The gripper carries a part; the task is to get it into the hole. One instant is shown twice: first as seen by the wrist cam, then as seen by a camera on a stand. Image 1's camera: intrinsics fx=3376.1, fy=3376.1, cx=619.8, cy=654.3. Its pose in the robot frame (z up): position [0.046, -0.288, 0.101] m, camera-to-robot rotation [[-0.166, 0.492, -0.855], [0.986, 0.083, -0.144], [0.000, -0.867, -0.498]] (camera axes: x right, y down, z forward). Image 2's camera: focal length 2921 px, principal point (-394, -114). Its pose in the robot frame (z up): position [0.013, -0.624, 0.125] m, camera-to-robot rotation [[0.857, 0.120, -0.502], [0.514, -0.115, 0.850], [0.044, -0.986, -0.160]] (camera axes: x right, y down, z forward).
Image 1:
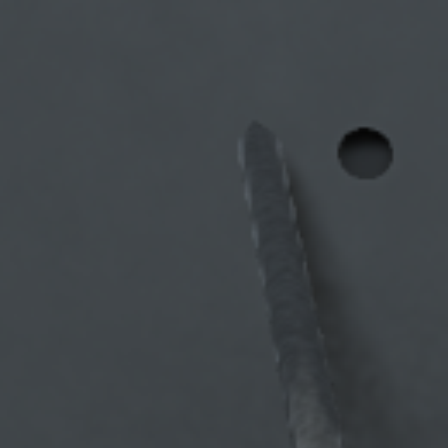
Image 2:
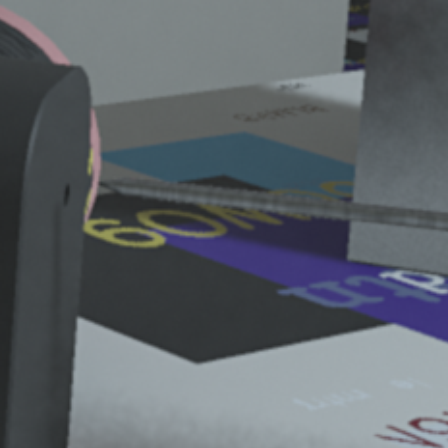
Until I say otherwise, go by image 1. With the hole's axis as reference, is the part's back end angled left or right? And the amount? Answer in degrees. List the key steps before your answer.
Tip at (254, 124)
30 mm back along its center line: (311, 412)
If it were straight, that would be at (181, 405)
The difference has a component of 128.4 px right
At about 26.04 px/mm, that's 128.4 / 26.04 = 4.9 mm
Its back end leans asin(4.9 / 30) = 9° that way, so its tip points left
=> right, 9°
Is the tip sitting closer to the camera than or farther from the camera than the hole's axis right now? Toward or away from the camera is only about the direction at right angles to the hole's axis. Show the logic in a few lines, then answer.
Image 1: tip at (254, 124), hole at (365, 153)
Image 2: tip at (97, 183), hole at (66, 195)
Let g be the gap along the axis, d the offset away from image 1's camera, and s the offset to the right in image 1
s ≈ -5.3 mm
In image 1 it looks -0.4 mm out along the axis: 0.37 g + 0.93 d + 0.04 s = -0.4
In image 2 it looks 3.2 mm out along the axis: 0.98 g + 0.19 s = 3.2
Solving: g = 4.3 mm, d = -1.9 mm
=> closer
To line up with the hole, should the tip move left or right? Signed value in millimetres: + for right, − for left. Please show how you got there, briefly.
Tip at (254, 124), hole at (365, 153)
Gap along the axis ≈ 4.3 mm
Pushed straight in, it lands at (263, 91)
Its miss has a component of 112.9 px left
Scale that way ≈ 21.15 px/mm
Offset = 112.9 / 21.15 = 5.3 mm
=> 5.3
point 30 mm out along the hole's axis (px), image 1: (316, 429)
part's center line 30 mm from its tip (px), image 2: (380, 214)
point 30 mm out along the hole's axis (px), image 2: (341, 233)
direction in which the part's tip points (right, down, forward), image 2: [-0.98, -0.09, 0.19]
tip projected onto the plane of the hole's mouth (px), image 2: (59, 178)
